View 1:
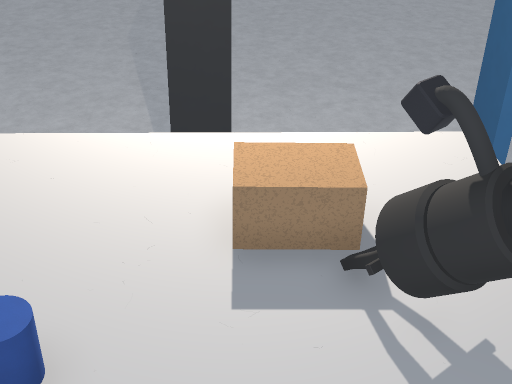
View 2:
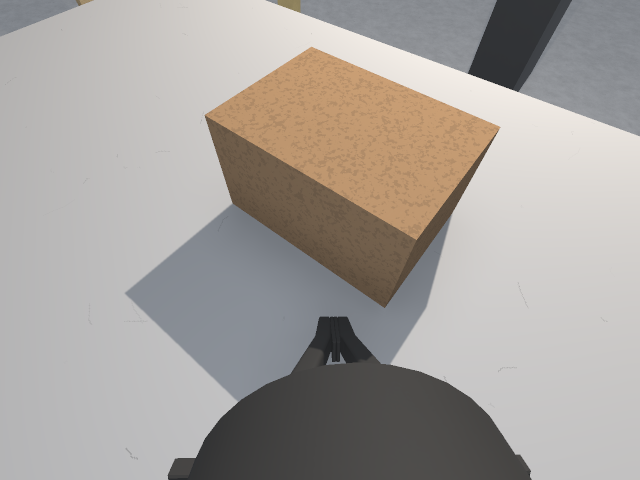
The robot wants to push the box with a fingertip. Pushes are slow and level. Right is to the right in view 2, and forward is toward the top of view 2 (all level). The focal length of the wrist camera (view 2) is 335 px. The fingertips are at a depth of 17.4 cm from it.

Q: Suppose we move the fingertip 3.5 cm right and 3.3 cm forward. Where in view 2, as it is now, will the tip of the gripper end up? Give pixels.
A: [393, 269]

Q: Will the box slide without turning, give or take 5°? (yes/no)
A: no

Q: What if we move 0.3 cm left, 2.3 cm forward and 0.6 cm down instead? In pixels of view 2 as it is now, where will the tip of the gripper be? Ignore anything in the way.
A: [326, 289]

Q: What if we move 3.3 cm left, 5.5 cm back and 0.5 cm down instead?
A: [259, 451]

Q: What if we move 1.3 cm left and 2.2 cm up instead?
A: [307, 309]

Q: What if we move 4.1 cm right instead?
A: [411, 325]

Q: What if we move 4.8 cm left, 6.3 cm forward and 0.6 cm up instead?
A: [251, 220]
